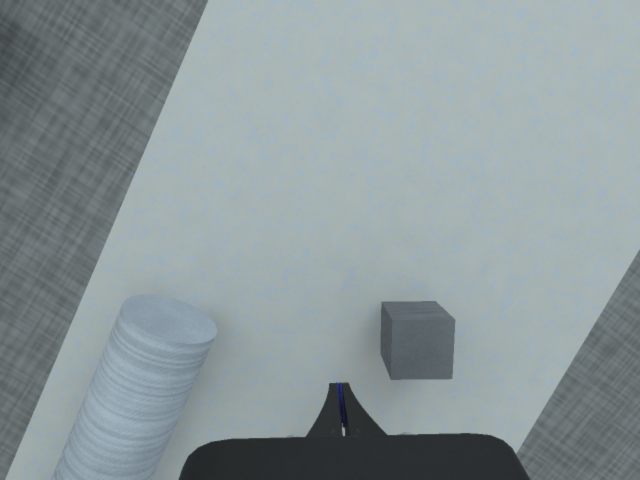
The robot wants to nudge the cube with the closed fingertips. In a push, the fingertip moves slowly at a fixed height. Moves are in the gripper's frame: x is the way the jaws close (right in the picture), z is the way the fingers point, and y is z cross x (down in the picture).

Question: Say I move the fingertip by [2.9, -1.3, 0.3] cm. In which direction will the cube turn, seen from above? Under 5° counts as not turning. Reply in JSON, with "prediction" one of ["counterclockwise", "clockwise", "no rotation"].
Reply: {"prediction": "counterclockwise"}

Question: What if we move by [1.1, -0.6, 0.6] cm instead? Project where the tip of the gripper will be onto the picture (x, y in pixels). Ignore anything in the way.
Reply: [364, 364]
